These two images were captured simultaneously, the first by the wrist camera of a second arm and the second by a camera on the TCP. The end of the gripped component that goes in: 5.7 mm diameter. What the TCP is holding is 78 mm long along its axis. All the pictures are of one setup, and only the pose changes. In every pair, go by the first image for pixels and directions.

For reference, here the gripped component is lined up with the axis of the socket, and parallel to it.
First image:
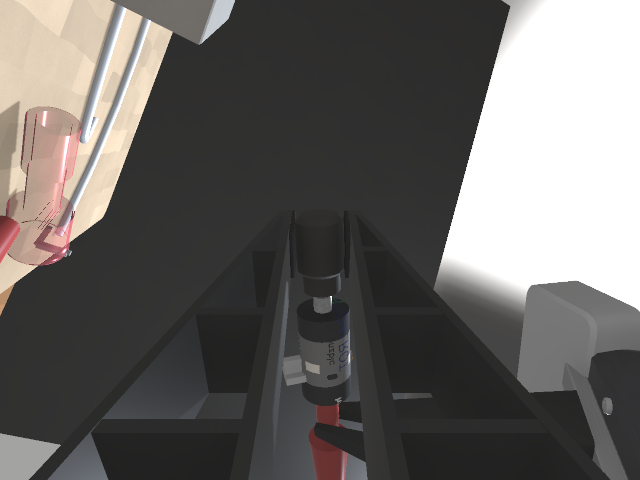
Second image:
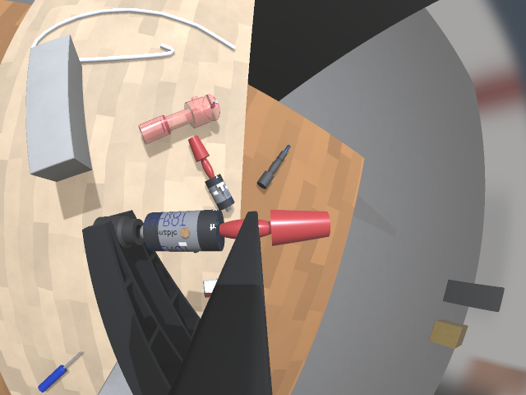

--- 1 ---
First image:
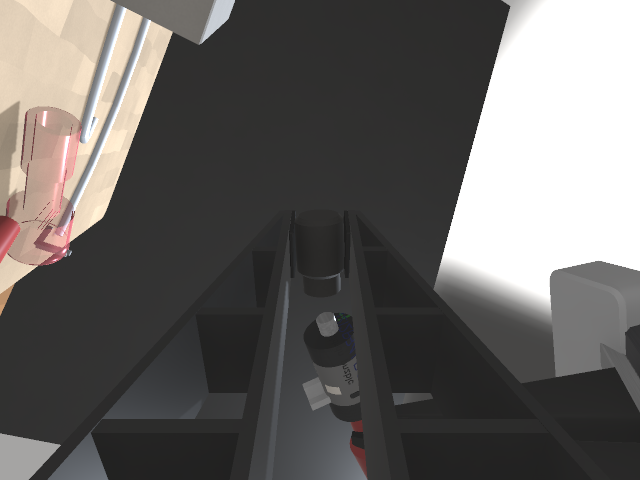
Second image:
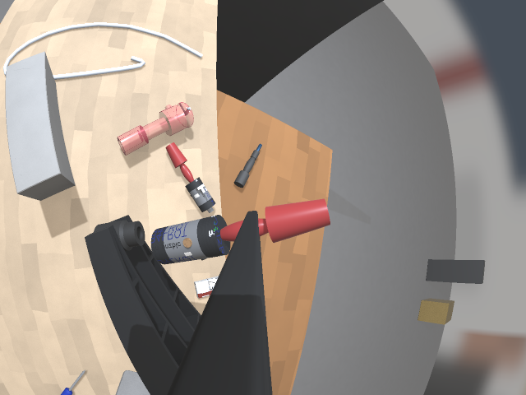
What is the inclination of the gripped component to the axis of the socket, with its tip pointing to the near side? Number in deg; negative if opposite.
7
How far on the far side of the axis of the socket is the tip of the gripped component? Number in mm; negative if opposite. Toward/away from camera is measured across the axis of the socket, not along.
-7.7
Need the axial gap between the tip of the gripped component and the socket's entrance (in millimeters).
5.7 mm

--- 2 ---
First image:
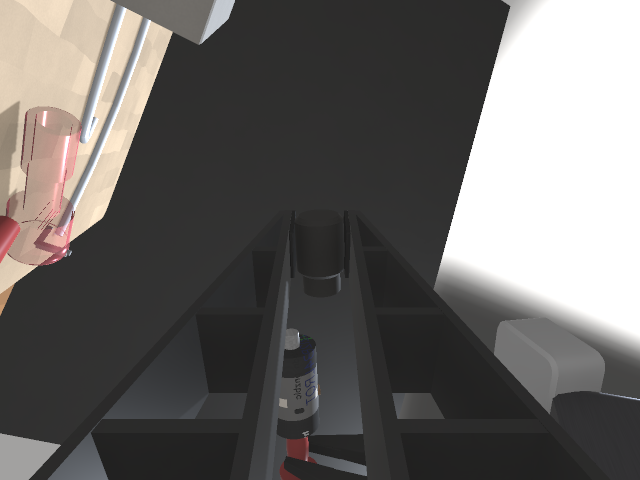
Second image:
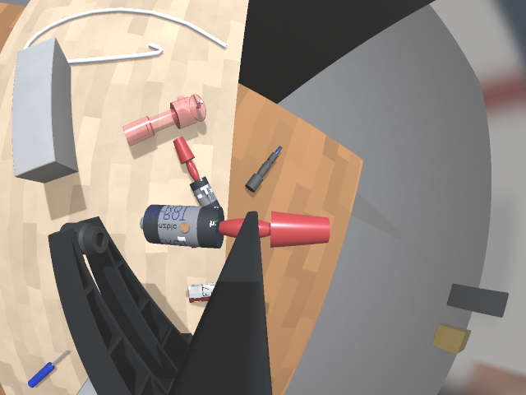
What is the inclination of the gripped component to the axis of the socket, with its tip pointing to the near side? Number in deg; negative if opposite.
-4
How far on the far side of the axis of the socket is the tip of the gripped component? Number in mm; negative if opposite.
4.9
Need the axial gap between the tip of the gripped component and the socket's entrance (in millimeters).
17.5 mm
